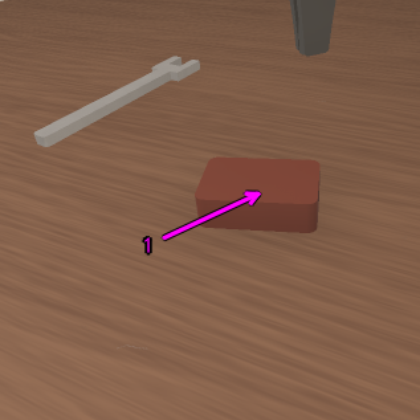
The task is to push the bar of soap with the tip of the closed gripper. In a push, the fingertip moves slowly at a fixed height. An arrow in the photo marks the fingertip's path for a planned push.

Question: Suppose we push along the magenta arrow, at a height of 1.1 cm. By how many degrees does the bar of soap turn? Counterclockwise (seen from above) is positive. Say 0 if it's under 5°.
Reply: -21
